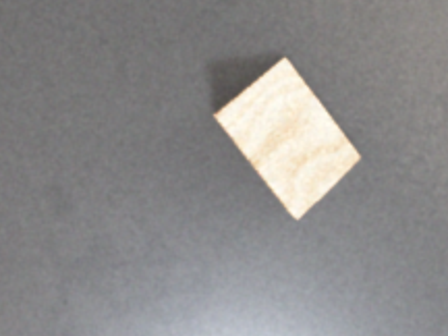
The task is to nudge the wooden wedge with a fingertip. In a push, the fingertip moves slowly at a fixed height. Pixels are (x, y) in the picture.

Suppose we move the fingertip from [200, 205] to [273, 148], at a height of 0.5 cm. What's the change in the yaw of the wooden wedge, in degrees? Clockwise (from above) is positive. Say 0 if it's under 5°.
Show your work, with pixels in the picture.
In the picture, it goes mostly right.
The center of mass is at [280, 144].
The push's line passes through the center of mass.
Pushing right, through the center of mass, slides it with almost no turn.
Answer: 0
